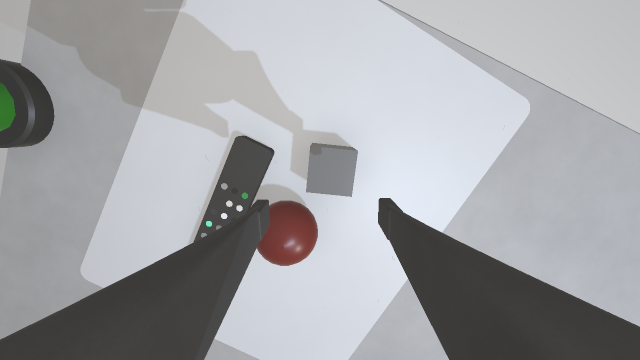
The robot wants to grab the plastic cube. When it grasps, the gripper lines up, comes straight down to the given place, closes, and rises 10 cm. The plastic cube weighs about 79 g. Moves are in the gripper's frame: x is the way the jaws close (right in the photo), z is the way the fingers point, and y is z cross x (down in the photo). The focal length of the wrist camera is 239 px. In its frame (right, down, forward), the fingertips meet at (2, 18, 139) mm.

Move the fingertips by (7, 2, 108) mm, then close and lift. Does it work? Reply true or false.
true

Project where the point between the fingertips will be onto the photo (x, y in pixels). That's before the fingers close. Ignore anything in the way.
(330, 176)

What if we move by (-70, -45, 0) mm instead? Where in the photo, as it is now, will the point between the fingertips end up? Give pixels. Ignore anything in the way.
(194, 135)

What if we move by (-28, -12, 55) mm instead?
(288, 173)

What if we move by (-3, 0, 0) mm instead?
(319, 211)

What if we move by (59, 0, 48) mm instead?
(400, 189)

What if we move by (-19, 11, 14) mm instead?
(294, 220)

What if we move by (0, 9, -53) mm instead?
(324, 284)

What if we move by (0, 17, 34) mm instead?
(323, 218)

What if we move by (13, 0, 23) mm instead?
(342, 200)
